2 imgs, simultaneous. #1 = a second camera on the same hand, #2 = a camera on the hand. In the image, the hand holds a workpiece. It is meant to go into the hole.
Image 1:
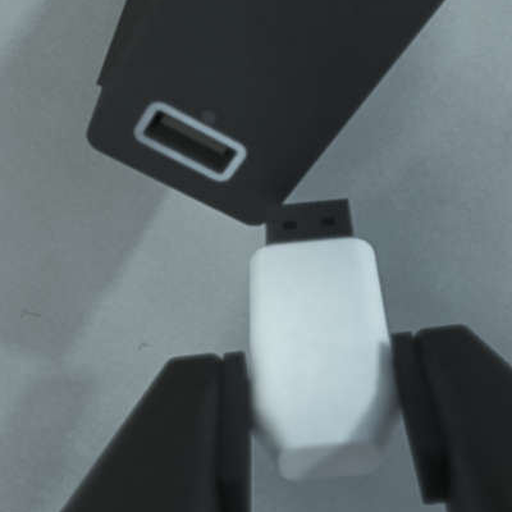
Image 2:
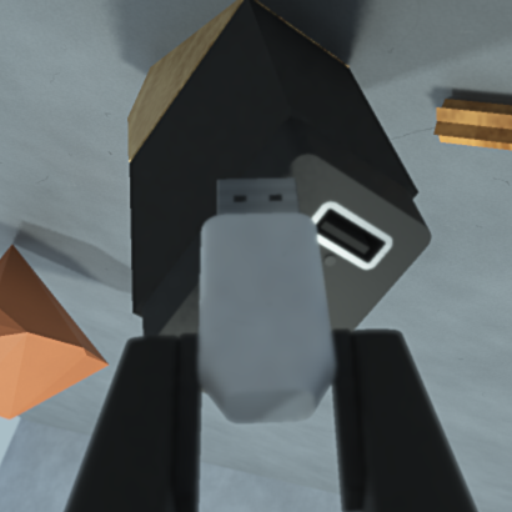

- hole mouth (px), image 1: (190, 142)
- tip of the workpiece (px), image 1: (308, 214)
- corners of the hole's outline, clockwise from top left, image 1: (157, 108), (239, 151), (221, 175), (141, 134)
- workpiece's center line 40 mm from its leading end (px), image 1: (325, 414)
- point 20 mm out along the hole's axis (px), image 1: (170, 236)
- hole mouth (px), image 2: (349, 236)
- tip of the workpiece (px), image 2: (256, 190)
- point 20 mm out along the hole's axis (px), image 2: (375, 302)
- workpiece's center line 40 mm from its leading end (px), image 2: (267, 366)
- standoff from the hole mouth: 0.0029 m
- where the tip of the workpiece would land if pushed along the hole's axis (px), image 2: (254, 182)
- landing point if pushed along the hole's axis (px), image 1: (308, 201)
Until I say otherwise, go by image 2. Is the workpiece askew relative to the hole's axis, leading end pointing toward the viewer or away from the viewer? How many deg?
toward, 3°
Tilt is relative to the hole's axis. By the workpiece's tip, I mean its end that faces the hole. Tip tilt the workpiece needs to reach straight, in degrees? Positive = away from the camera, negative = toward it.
+3°
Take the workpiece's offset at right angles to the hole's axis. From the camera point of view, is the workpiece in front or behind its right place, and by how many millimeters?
In front, 15.1 mm
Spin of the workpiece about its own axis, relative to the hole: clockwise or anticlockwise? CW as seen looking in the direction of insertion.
anticlockwise
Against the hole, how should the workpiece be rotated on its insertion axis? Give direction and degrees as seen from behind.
Clockwise 37°
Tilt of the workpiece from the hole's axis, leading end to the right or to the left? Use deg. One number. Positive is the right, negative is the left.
6
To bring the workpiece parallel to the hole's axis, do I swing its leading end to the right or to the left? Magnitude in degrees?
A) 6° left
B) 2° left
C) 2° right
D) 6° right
A
